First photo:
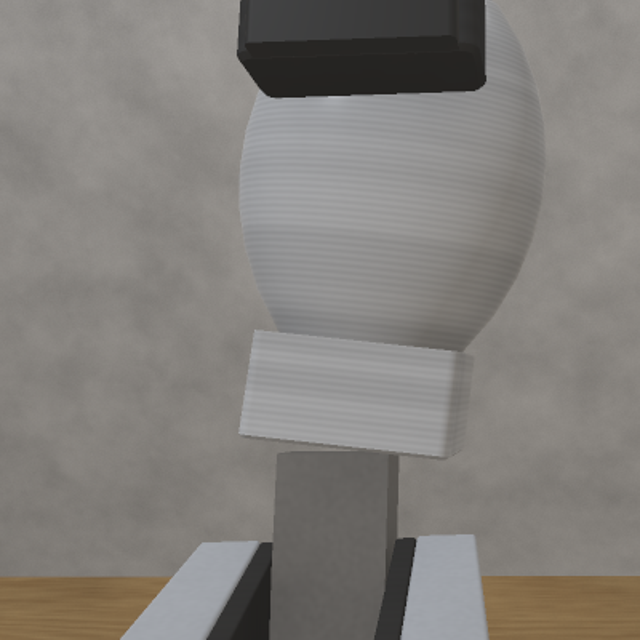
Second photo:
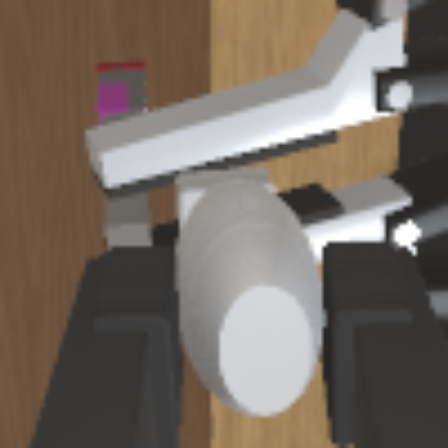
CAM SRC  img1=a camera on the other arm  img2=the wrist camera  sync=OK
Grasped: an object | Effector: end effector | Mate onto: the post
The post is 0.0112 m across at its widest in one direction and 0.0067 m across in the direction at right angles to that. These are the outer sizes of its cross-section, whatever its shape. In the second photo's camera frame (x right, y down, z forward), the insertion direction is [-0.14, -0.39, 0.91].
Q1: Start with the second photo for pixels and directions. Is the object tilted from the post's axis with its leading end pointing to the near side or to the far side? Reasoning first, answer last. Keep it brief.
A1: Leading end at (223, 226)
30 mm back along its center line: (251, 308)
If it were straight, that would be at (247, 331)
The difference has a component of 21.7 px to the near side
At about 6.78 px/mm, that's 21.7 / 6.78 = 3.2 mm
Its tail end leans asin(3.2 / 30) = 6° that way, so its leading end points to the far side
So: far side
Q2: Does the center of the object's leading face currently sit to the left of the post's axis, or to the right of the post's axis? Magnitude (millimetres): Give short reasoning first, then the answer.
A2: Leading end at (223, 226), post at (130, 257)
Gap along the axis ≈ 1.2 mm
Pushed straight on, it lands at (223, 223)
Its miss has a component of 96.4 px right
Scale that way ≈ 6.62 px/mm
Offset = 96.4 / 6.62 = 14.6 mm
So: 14.6 mm right
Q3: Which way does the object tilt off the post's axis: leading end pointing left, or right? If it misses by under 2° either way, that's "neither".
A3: neither
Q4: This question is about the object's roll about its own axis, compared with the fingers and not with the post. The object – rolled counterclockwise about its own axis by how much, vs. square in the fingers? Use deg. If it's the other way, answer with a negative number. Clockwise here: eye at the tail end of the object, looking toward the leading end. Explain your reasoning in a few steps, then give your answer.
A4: Across its leading end, its midline runs from (178, 230) to (268, 222)
Square in the fingers, that would run from (178, 229) to (268, 223)
So it's rolled about 1° counterclockwise
So: 1
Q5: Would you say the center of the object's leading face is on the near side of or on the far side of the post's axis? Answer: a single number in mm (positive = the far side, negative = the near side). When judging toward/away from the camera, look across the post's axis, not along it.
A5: -3.8
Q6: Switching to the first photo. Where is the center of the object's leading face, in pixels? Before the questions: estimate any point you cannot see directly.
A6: (357, 444)
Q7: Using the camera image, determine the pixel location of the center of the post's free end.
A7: (339, 452)
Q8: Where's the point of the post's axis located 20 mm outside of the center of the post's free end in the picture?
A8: (346, 260)
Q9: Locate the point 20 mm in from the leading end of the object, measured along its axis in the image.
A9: (386, 226)
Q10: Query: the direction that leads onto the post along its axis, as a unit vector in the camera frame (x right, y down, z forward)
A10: [0.00, 0.98, -0.19]
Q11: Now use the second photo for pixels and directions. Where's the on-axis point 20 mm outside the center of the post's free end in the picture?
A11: (134, 326)
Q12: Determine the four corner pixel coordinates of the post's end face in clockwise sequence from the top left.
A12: (105, 226), (149, 222), (154, 288), (111, 291)
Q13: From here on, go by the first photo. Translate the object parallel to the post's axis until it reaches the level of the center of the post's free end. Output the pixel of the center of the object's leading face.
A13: (356, 458)
